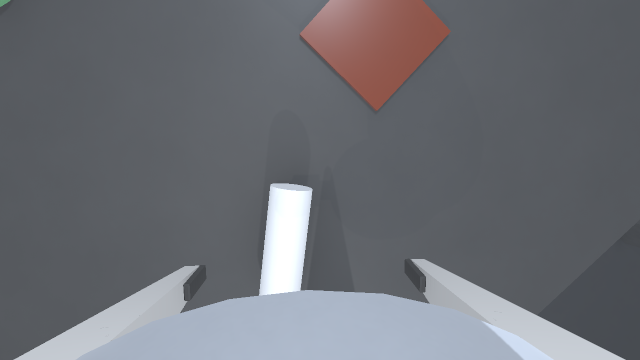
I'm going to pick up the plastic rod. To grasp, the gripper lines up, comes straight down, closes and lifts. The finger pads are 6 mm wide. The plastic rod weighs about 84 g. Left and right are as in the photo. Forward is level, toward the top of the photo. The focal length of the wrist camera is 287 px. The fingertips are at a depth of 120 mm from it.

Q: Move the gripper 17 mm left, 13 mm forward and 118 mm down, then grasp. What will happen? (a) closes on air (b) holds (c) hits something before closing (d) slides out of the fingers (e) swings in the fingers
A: b

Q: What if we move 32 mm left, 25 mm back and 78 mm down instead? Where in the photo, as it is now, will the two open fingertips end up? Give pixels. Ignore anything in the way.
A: (199, 257) and (320, 253)

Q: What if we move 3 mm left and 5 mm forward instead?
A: (197, 259) and (397, 253)

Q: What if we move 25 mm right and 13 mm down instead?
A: (270, 257) and (445, 252)

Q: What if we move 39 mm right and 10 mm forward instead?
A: (300, 246) and (493, 240)

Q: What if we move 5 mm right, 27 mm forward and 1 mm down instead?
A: (216, 207) and (417, 203)

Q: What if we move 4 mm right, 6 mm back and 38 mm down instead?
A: (237, 250) and (387, 246)

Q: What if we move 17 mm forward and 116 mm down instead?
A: (254, 188) and (356, 186)
